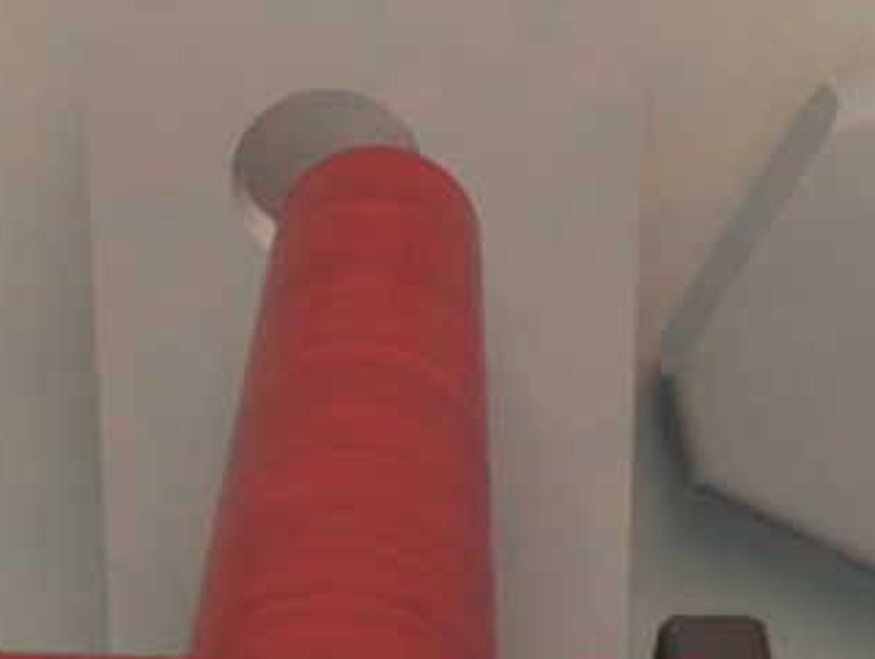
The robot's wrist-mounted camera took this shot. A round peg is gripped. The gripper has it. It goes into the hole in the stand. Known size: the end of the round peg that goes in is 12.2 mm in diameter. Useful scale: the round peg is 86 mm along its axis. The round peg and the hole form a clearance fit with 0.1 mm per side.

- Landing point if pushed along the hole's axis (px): [376, 174]
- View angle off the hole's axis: 22.7°

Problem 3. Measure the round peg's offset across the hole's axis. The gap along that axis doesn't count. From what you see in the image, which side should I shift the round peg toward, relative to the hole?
The left

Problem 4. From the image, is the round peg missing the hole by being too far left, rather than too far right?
No

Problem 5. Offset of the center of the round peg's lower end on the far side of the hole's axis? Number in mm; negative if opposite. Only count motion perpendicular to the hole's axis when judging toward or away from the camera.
-0.4
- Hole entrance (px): [327, 179]
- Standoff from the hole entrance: 10.4 mm
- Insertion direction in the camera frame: [0.03, -0.24, 0.97]
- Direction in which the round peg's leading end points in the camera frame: [0.07, -0.24, 0.97]
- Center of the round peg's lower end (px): [377, 242]

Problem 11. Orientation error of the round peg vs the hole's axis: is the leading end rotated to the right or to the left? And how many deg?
Right, 2.6°

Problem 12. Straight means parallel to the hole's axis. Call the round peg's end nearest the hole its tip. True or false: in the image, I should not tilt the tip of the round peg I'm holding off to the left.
False
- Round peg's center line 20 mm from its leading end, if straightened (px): [381, 415]
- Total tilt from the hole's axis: 2.6°
